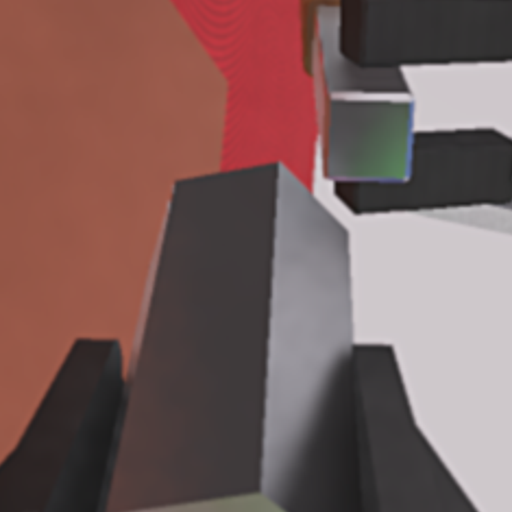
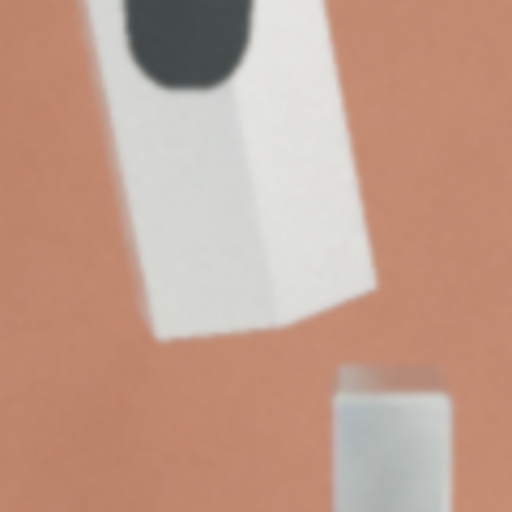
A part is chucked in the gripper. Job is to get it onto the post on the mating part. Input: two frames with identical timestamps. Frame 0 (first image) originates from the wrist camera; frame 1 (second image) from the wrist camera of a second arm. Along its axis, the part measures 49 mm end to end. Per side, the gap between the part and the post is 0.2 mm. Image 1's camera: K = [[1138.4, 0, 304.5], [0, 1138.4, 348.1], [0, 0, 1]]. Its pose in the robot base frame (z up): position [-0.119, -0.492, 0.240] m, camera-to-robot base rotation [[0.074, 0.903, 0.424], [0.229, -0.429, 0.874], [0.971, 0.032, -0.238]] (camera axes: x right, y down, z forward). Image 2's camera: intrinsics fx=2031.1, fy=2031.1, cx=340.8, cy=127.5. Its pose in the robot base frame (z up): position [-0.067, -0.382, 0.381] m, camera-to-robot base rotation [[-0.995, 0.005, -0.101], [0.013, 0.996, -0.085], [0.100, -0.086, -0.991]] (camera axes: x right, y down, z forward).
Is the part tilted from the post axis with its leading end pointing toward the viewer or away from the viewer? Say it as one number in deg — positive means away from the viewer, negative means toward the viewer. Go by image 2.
-1
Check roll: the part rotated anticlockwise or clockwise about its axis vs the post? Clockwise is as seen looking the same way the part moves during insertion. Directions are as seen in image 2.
Clockwise
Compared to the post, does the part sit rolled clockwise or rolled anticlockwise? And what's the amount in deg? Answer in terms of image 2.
17° clockwise
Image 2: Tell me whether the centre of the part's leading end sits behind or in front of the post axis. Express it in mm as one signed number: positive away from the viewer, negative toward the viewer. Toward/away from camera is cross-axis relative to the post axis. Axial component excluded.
12.6
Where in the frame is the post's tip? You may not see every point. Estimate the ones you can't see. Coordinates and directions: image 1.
(368, 139)
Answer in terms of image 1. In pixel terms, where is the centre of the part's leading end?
(248, 247)
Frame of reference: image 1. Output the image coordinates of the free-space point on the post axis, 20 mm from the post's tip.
(382, 199)
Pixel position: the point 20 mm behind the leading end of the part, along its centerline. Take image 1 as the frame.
(238, 359)
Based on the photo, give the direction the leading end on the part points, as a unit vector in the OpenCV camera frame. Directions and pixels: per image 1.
[0.01, -0.59, 0.81]
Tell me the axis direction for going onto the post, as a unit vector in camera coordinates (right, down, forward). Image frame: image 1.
[-0.01, -0.43, 0.90]
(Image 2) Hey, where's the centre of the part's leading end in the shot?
(256, 305)
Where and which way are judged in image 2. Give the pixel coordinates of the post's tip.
(390, 379)
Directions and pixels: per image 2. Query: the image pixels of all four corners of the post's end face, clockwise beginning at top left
(339, 365), (439, 365), (444, 394), (338, 394)
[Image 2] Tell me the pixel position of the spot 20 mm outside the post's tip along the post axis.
(391, 134)
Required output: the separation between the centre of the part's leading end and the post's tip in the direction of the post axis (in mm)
3.0
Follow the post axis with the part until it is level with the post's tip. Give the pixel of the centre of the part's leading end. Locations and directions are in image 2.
(256, 338)
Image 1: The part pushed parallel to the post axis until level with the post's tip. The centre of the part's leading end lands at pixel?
(249, 237)
